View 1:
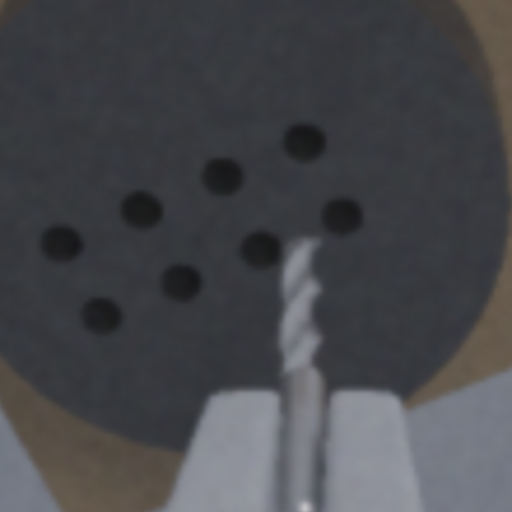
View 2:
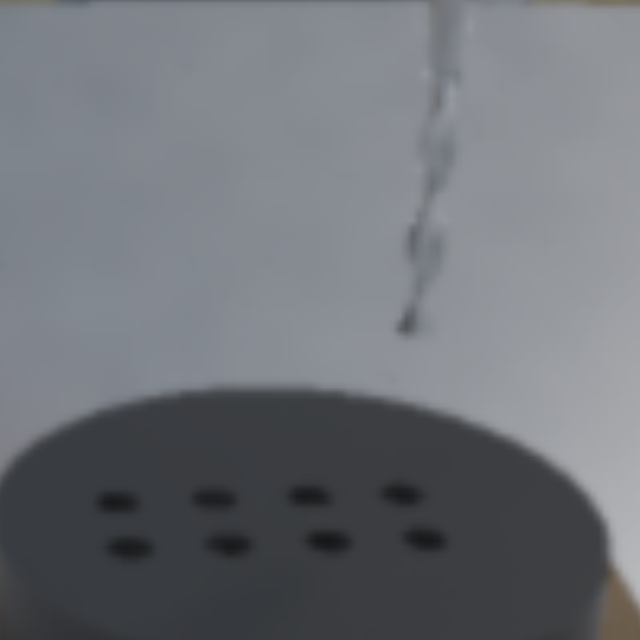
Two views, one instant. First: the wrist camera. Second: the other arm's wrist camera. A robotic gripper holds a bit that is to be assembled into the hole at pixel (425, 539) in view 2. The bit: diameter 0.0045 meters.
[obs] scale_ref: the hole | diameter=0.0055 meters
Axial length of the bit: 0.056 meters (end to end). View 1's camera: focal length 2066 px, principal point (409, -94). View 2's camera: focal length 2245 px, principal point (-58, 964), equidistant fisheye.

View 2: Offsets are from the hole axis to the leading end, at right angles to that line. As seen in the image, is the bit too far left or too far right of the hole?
Too far left
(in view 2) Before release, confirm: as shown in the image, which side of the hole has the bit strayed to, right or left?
Left
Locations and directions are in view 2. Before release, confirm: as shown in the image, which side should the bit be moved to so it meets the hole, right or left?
Right
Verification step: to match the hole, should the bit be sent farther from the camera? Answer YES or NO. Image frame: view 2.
NO
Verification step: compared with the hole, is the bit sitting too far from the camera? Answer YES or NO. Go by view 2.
YES
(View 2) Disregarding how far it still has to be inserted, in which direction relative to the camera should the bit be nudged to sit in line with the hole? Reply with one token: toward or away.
toward
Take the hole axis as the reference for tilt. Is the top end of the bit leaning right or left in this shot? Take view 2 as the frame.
Right.
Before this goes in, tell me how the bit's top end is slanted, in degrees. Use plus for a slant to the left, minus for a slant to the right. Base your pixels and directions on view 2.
-2°
